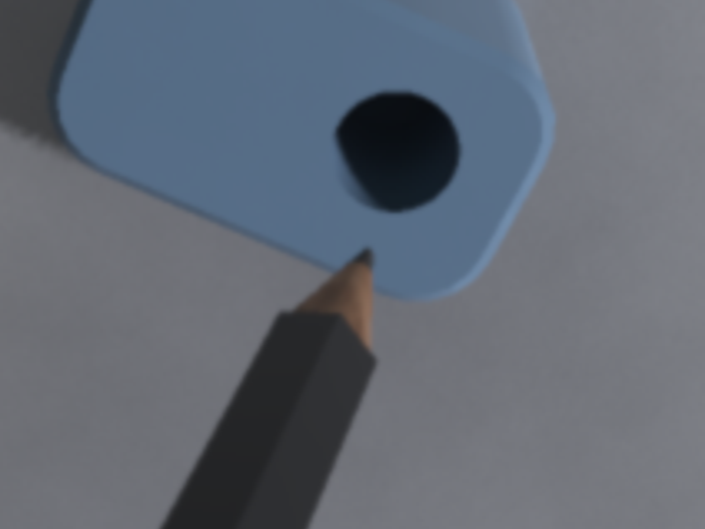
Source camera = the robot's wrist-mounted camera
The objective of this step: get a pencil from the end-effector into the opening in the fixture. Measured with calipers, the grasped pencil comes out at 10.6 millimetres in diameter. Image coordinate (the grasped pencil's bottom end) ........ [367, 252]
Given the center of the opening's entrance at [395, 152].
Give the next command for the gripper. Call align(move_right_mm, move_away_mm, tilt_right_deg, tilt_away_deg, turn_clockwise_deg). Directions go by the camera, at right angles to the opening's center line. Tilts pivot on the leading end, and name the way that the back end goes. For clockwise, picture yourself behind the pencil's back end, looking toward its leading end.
align(3.0, 1.4, 12, -4, 0)
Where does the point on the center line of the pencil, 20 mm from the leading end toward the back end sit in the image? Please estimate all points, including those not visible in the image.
[316, 358]
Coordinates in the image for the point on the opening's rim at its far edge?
[396, 212]
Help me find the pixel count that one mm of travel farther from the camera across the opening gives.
8.4
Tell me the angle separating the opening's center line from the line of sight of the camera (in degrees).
19.7
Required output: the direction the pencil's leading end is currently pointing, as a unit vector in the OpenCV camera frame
[0.30, -0.48, 0.83]
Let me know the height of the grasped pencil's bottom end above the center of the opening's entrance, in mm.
32
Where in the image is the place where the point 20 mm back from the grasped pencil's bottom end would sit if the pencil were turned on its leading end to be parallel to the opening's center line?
[367, 347]
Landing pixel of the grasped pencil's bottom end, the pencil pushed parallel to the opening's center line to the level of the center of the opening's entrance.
[367, 142]
